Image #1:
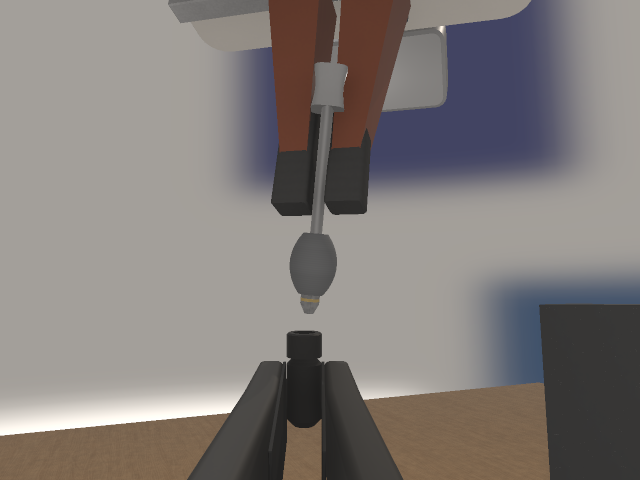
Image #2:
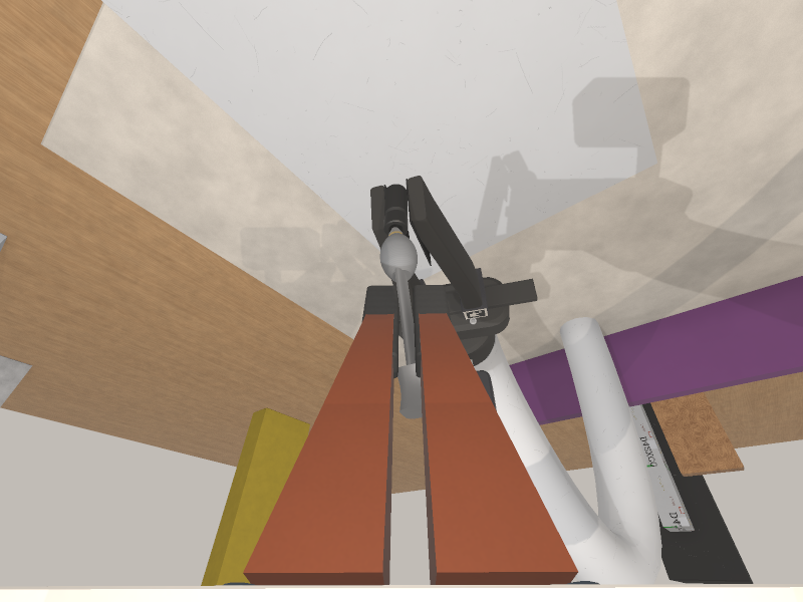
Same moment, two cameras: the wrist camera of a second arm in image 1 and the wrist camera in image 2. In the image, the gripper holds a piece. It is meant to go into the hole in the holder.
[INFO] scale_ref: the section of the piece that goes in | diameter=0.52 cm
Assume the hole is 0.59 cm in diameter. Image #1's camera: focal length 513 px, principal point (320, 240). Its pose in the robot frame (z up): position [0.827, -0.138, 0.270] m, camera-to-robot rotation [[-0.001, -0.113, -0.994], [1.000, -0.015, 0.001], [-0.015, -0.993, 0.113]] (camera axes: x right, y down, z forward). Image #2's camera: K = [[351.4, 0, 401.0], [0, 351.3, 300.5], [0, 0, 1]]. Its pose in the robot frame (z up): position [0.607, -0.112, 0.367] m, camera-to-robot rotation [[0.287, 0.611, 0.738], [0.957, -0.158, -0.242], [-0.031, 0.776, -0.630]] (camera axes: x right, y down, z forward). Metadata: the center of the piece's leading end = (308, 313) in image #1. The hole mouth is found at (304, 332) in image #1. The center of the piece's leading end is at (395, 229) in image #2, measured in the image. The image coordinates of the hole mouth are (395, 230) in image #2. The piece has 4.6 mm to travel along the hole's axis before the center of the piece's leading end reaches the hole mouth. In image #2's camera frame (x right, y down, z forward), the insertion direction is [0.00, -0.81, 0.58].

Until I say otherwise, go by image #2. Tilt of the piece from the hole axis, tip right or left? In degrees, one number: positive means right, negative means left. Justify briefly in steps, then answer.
Tip at (395, 229)
50 mm back along its center line: (411, 353)
If it were straight, that would be at (393, 352)
The difference has a component of 18.0 px right
At about 3.53 px/mm, that's 18.0 / 3.53 = 5.1 mm
Its rear end leans asin(5.1 / 50) = 6° that way, so its tip points left
So: -6

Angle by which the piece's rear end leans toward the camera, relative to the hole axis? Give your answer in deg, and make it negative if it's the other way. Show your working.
If it were straight, the piece would be seen about 43° from end-on
It's seen about 44° from end-on
Its rear end leans 44 - 43 = 1° away from the camera, so its tip points toward the camera
So: -1

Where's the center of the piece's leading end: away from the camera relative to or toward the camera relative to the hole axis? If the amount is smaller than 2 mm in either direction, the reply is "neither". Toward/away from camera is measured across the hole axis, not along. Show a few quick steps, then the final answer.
Image #2: tip at (395, 229), hole at (395, 230)
Image #1: tip at (308, 313), hole at (304, 332)
Let g be the gap along the axis, d the offset away from image #2's camera, and s the offset to the right in image #2
s ≈ -0.3 mm
In image #2 it looks -0.1 mm out along the axis: 0.68 g + 0.73 d = -0.1
In image #1 it looks 5.1 mm out along the axis: 0.99 g - 0.12 d - 0.04 s = 5.1
Solving: g = 4.6 mm, d = -4.4 mm
So: Toward
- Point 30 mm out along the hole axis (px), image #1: (304, 218)
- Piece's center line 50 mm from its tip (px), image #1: (325, 130)
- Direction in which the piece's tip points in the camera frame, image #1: [-0.09, 1.00, 0.00]
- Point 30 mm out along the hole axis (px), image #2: (395, 292)
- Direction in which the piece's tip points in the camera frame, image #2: [-0.10, -0.82, 0.56]
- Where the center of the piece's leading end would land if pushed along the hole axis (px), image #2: (395, 221)
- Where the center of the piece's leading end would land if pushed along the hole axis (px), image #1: (308, 330)
